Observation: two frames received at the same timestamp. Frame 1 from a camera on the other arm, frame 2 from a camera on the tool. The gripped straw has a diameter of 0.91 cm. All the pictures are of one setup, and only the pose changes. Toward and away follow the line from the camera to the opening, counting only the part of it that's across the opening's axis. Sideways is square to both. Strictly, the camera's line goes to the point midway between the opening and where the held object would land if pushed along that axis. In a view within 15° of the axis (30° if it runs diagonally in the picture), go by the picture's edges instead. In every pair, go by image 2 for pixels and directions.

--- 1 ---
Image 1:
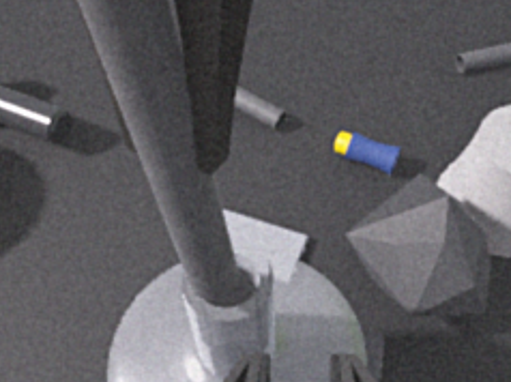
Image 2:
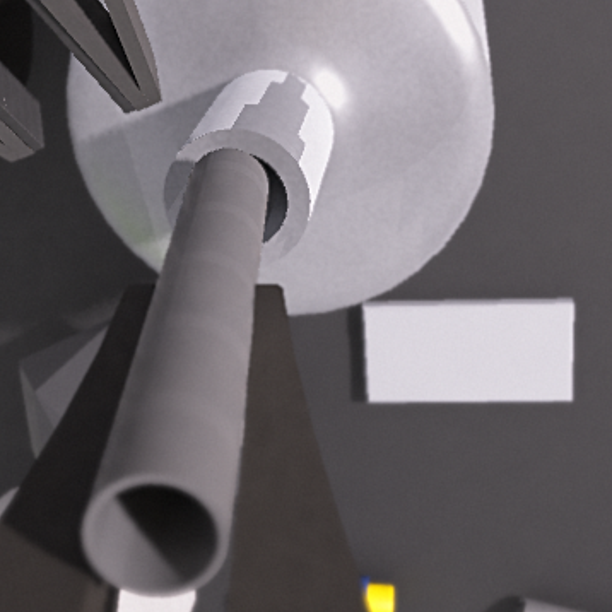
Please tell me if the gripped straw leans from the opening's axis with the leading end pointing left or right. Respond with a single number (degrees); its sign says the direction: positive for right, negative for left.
-5.0

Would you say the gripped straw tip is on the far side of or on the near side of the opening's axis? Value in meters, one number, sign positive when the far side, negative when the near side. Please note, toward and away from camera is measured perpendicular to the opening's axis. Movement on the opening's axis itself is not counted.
-0.0035

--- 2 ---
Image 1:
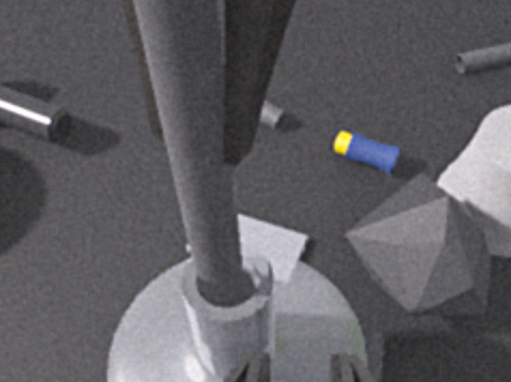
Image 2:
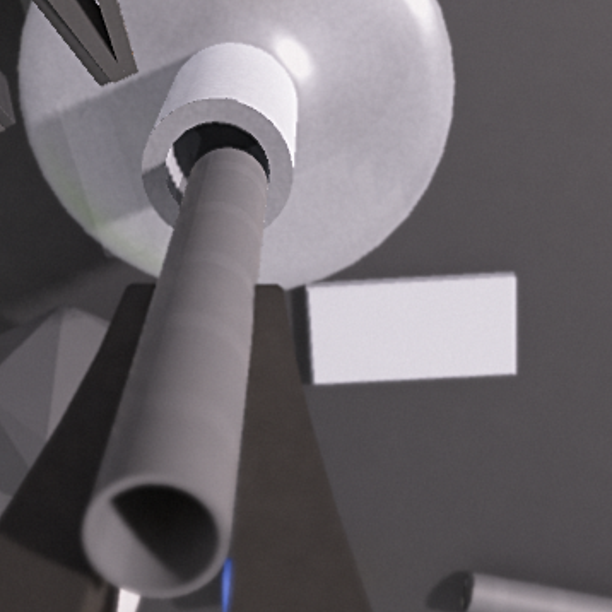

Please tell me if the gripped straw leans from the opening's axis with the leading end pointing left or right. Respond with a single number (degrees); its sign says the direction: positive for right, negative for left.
0.0

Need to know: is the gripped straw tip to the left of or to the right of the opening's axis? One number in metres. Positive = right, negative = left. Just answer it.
0.0016

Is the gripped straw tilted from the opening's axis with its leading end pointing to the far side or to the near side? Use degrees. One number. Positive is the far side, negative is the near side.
0.0

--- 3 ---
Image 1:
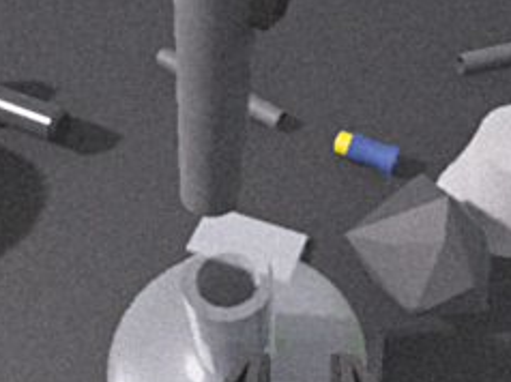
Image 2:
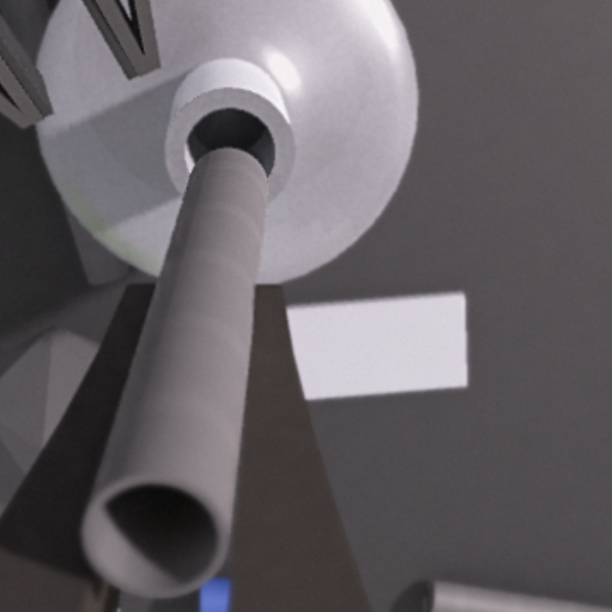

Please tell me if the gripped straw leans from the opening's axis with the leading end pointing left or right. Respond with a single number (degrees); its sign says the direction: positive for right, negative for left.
4.3

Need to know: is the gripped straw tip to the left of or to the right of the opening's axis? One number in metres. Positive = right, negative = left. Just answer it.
-0.0005

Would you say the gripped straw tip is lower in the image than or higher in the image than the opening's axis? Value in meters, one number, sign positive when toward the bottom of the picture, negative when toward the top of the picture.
-0.0019

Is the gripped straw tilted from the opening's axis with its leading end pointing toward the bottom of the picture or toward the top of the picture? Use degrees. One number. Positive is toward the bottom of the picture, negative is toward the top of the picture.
-5.2

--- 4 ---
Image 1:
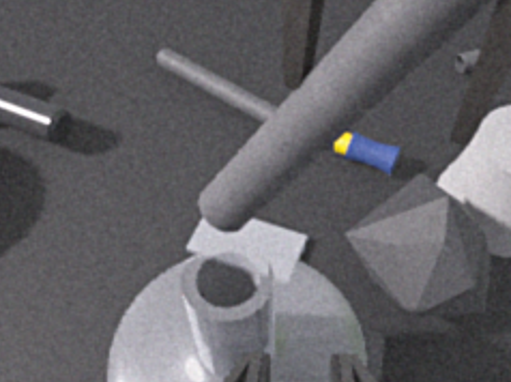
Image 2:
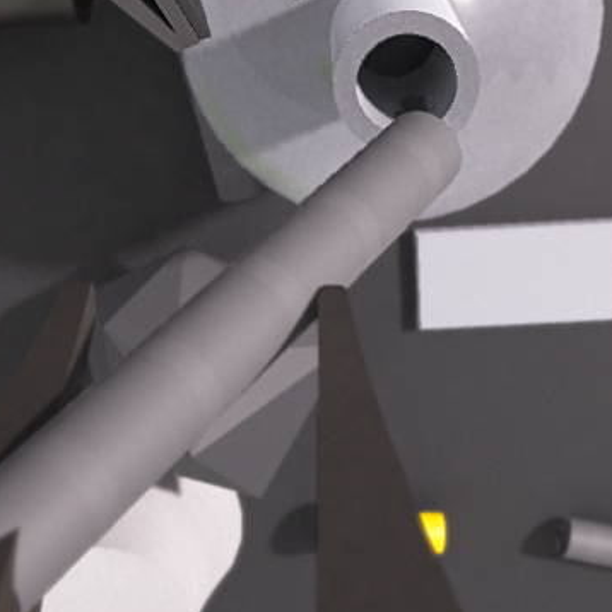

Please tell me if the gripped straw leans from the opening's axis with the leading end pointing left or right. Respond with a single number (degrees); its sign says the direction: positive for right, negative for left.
30.0

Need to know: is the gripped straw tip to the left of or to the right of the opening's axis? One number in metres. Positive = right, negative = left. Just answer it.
0.0007

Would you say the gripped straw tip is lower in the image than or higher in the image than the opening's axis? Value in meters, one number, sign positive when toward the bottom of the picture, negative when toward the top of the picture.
0.0027

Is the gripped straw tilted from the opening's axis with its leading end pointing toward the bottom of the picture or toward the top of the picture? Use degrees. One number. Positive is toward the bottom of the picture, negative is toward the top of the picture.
-10.6

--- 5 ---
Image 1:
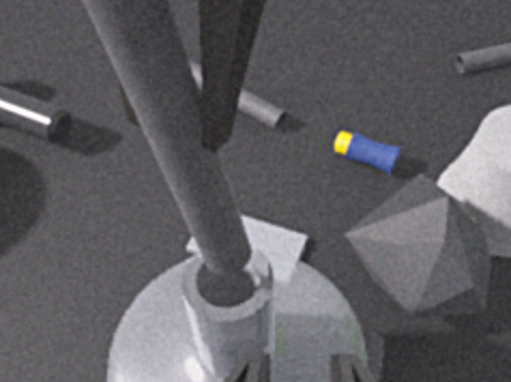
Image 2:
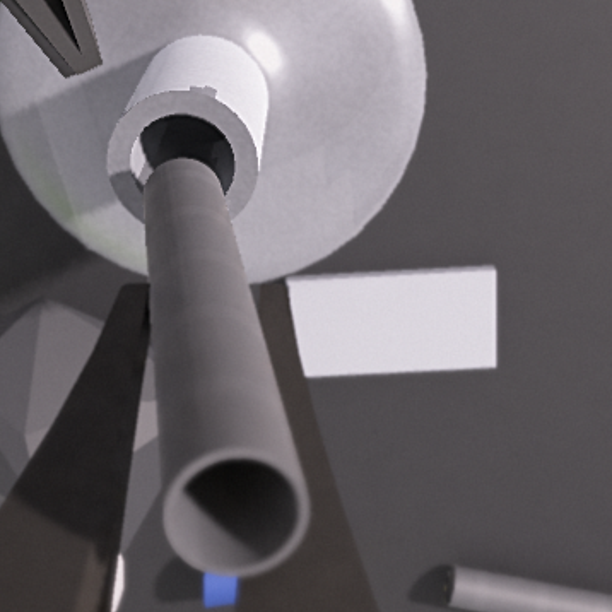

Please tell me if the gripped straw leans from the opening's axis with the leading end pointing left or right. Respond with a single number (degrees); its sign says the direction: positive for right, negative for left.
-7.1

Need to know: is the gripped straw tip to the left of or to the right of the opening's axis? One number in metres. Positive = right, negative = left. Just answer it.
0.0011

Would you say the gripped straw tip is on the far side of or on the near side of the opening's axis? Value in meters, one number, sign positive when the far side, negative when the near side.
0.0018

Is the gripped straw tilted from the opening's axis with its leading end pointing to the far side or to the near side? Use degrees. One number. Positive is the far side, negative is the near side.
4.9

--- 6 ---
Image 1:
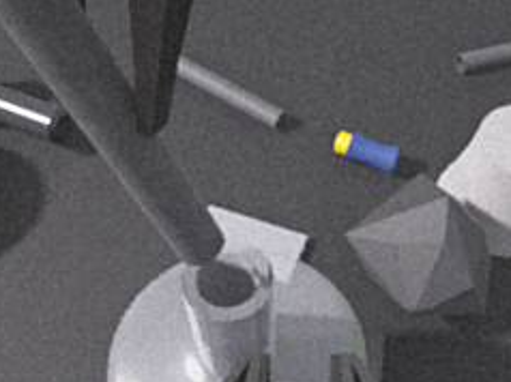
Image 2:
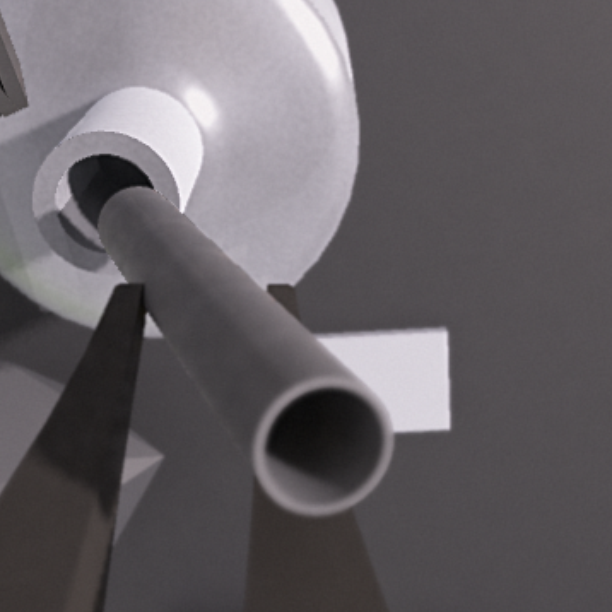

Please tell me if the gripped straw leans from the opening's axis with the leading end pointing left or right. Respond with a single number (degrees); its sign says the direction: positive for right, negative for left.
-12.7

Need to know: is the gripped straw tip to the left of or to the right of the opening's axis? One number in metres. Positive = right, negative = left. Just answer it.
0.0044

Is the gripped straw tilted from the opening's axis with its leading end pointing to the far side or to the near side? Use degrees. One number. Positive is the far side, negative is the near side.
12.1
